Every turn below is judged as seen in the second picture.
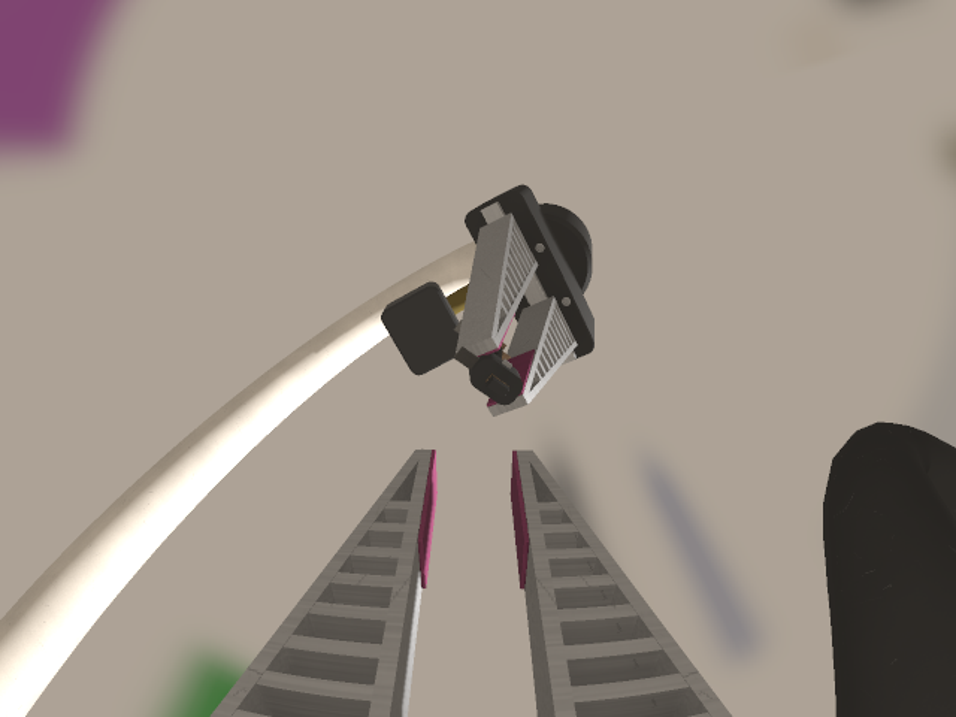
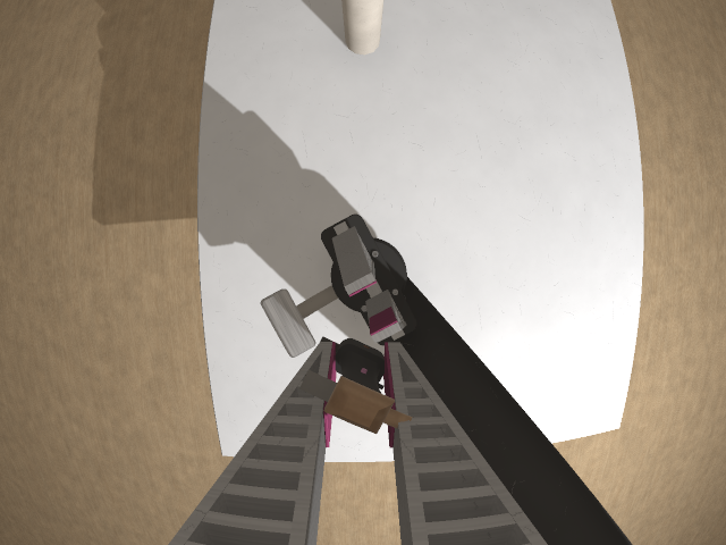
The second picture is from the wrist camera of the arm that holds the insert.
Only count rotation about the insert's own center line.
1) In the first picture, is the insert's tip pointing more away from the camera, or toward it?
Toward
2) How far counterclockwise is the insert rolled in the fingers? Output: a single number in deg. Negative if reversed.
-25
